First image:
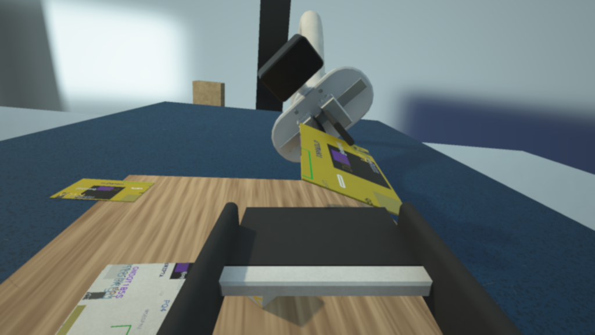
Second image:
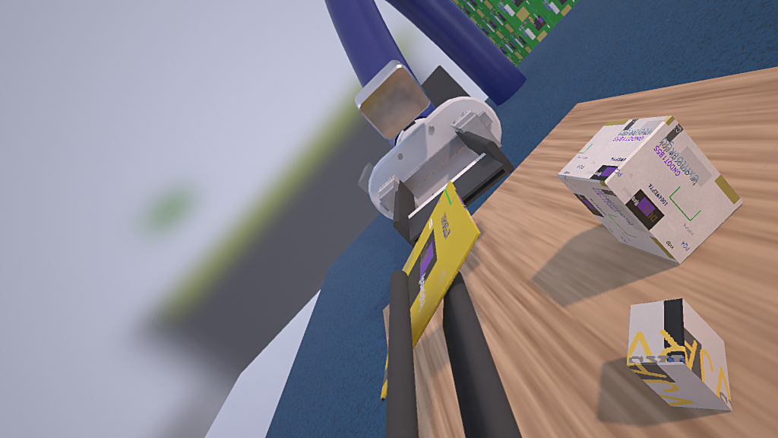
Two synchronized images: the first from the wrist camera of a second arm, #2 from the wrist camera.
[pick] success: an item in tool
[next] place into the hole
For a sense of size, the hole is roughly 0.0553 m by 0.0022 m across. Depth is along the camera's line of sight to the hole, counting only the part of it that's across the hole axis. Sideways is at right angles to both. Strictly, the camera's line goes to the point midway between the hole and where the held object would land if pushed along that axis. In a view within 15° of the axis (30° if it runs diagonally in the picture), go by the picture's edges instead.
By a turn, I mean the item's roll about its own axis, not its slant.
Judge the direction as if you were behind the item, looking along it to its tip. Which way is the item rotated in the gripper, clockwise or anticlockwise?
Clockwise

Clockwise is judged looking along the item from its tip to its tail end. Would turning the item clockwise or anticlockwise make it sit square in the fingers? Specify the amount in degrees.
Clockwise, 26.4°

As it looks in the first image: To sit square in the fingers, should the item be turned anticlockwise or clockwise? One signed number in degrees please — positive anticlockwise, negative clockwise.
-26.4

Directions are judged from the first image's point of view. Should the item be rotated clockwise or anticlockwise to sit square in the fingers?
Clockwise
